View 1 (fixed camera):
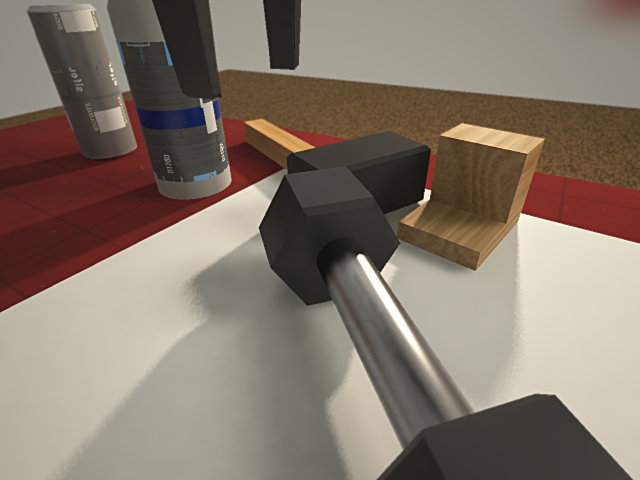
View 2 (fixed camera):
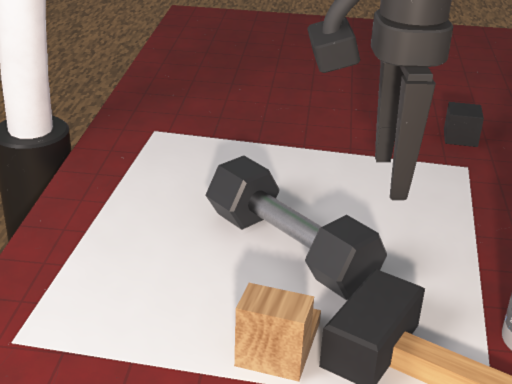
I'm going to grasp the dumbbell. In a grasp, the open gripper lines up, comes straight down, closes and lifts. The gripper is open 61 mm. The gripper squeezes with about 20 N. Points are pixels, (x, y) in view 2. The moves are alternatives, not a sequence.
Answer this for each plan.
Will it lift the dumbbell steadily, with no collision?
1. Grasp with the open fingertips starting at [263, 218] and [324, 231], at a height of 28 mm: No
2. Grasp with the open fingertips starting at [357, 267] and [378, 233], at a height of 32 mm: No
